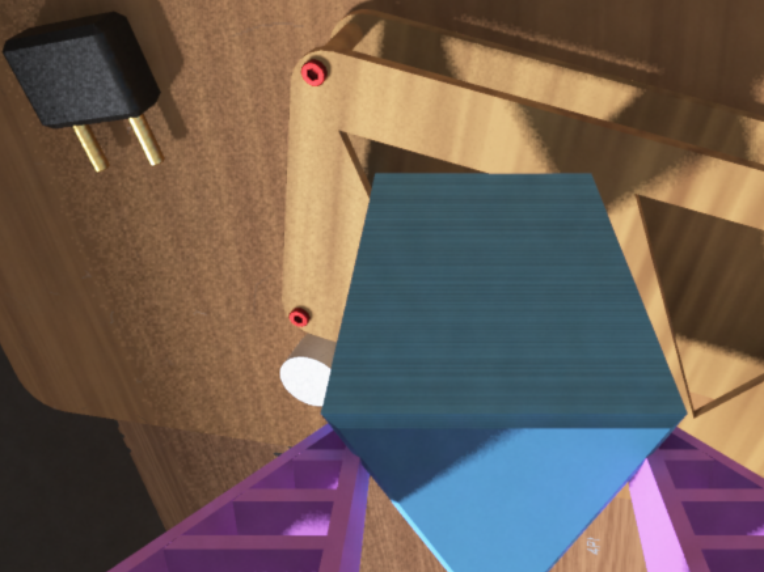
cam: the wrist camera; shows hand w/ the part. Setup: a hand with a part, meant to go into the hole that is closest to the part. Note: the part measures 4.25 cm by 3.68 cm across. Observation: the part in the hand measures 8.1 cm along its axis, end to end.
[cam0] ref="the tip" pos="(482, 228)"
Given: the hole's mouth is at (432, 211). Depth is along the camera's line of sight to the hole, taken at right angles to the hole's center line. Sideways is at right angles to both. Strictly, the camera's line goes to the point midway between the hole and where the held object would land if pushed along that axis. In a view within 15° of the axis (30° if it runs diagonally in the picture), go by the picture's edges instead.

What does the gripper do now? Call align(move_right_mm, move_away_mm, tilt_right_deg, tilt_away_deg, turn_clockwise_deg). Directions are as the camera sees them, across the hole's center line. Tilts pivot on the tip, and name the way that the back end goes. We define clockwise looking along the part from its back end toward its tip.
align(-11.3, 14.2, -10, 14, 11)
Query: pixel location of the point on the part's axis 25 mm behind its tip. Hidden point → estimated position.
(486, 285)
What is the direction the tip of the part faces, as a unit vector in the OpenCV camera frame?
[0.00, -0.49, 0.87]
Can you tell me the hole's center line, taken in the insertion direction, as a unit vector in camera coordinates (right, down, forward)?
[0.26, -0.61, 0.75]
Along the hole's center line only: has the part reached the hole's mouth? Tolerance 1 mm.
no
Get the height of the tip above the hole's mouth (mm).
17.2 mm
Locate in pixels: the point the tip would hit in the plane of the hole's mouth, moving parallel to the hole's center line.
(500, 186)
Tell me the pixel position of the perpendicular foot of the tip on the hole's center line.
(410, 253)
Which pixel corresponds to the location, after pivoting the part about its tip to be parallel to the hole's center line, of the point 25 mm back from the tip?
(450, 300)
